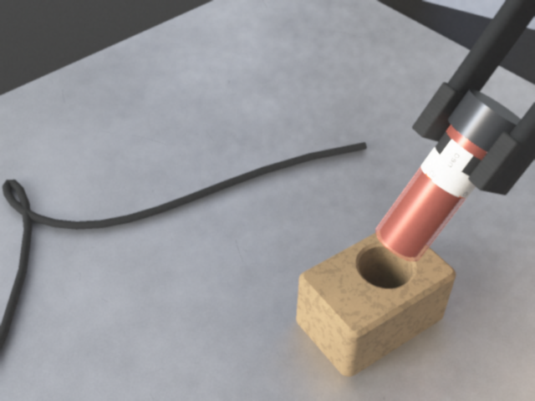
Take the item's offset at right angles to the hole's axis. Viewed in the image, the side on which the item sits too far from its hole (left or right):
Right
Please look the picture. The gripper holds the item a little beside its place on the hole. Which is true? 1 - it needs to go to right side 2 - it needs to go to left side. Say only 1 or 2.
2
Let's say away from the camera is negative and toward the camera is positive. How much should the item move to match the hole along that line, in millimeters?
-6.0 mm
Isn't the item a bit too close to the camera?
Yes
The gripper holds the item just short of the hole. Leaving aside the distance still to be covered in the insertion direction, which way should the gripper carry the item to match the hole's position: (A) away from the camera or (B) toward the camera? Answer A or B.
A
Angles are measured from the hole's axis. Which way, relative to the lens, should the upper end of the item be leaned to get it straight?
Toward the lens
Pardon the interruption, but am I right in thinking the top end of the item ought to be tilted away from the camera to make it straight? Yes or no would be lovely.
No
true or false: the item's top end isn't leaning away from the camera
false
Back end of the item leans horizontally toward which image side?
Right
